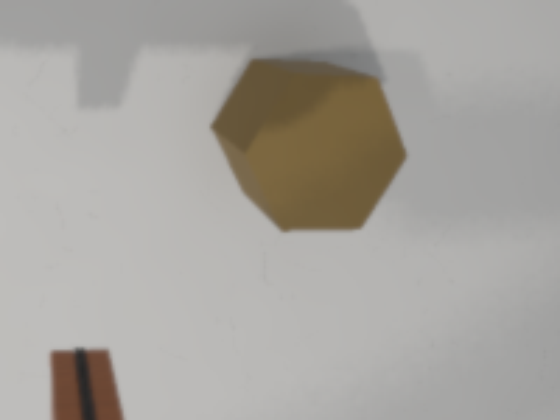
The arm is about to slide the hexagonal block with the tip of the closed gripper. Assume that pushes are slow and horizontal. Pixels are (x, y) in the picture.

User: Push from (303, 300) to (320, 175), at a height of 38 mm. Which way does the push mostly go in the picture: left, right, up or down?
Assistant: up

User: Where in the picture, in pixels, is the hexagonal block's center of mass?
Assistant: (306, 140)

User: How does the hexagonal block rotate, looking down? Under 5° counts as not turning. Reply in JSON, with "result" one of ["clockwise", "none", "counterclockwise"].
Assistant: {"result": "none"}
